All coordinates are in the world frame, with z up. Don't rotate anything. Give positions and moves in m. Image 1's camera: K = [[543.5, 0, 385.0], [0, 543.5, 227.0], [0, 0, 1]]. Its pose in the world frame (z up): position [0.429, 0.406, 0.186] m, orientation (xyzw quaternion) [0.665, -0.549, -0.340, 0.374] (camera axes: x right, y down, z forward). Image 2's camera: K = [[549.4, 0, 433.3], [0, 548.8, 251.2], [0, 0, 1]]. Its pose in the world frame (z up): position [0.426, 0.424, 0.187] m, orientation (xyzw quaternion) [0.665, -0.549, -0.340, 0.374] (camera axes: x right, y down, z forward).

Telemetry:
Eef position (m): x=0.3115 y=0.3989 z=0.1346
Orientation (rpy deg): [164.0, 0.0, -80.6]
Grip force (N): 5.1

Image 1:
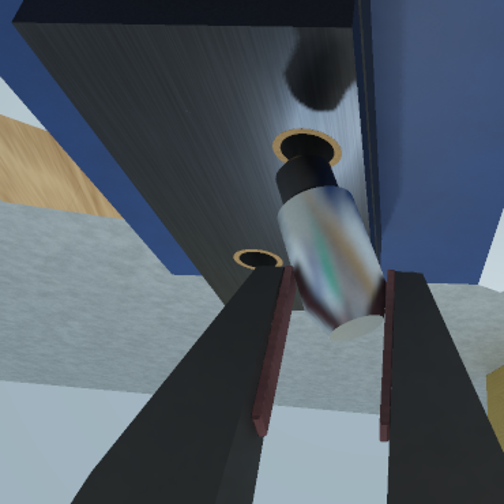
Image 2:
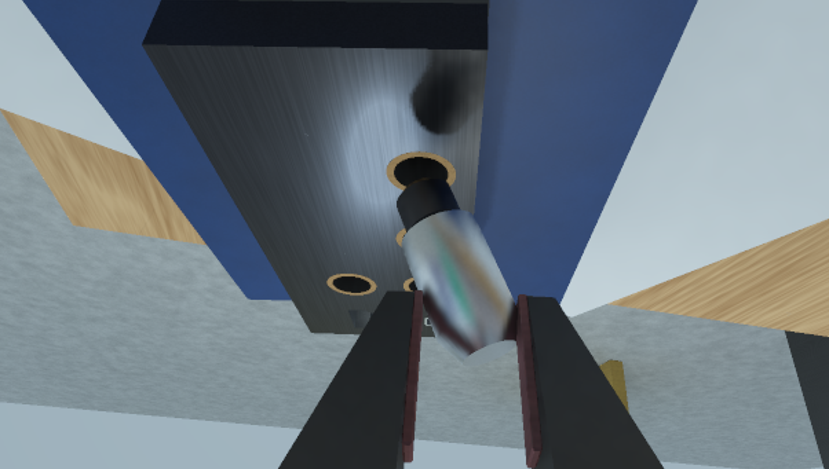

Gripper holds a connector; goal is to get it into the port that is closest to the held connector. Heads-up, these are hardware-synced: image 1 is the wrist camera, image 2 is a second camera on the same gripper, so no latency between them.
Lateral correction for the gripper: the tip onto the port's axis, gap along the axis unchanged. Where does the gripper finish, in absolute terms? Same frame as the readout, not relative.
x=0.3032 y=0.3982 z=0.1346
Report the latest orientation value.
[164.0, 0.0, -80.6]
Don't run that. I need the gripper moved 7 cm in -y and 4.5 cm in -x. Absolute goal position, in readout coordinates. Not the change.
x=0.2665 y=0.3289 z=0.1346
